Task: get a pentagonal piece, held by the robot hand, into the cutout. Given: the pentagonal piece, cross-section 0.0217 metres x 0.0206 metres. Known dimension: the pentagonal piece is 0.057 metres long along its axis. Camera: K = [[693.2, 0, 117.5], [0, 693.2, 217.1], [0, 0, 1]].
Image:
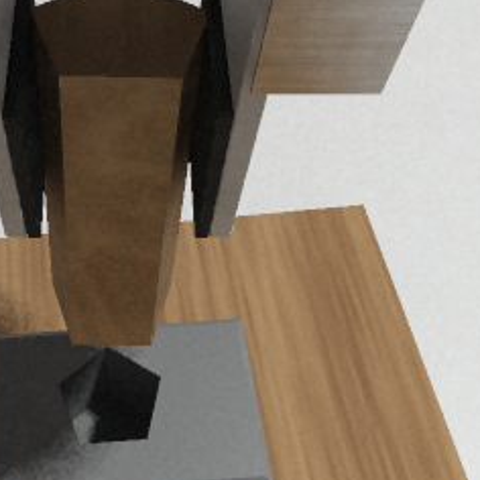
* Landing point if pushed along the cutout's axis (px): (113, 368)

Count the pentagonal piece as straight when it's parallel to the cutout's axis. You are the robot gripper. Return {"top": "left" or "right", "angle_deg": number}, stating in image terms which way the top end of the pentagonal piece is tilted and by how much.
{"top": "right", "angle_deg": 2}

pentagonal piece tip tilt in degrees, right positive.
-2
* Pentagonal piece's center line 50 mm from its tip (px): (119, 76)
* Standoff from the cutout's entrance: 31.8 mm
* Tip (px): (111, 300)

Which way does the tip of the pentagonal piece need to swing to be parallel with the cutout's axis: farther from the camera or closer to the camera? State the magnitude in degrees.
Farther, 6 deg

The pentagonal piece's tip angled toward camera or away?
toward

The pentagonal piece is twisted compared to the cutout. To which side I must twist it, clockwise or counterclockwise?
Counterclockwise
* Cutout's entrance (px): (110, 397)
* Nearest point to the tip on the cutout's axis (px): (108, 333)

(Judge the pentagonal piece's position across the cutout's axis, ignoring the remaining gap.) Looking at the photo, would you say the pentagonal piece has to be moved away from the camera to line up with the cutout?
No

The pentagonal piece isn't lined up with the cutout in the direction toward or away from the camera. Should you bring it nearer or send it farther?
Nearer
